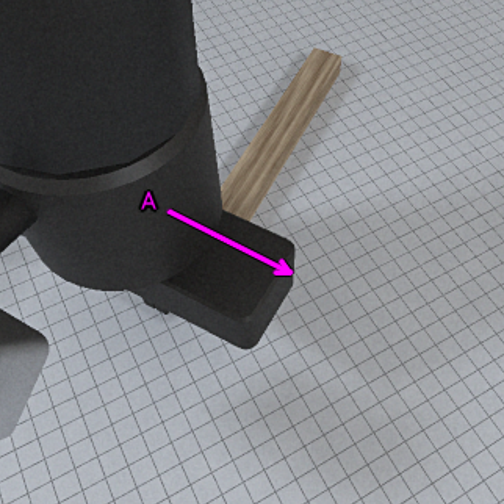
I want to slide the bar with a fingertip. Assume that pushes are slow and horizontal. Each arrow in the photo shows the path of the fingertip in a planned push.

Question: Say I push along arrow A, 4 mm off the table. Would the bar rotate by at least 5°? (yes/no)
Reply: yes
